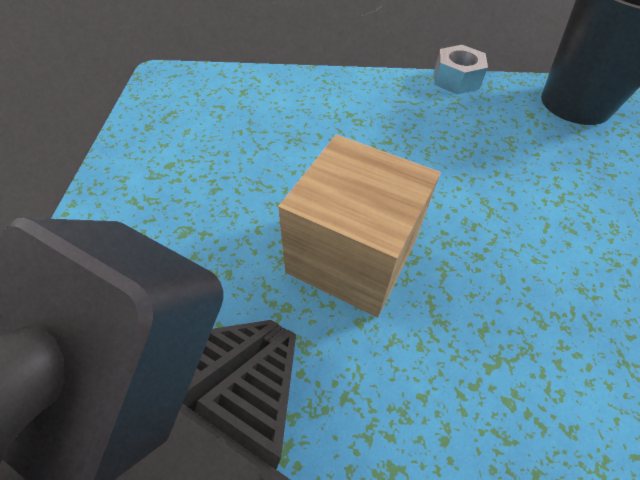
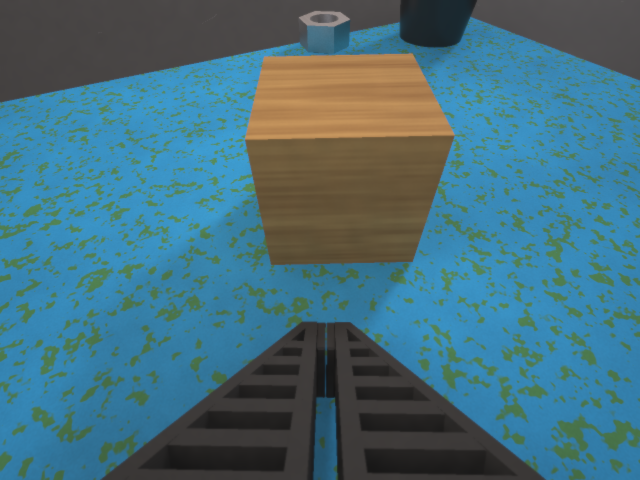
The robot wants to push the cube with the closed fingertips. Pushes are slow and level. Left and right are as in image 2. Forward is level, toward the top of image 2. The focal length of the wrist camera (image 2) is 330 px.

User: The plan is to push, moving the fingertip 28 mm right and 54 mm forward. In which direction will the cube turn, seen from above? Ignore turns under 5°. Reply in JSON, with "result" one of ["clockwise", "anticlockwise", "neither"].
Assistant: {"result": "anticlockwise"}

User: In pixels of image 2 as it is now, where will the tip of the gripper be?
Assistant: (390, 218)
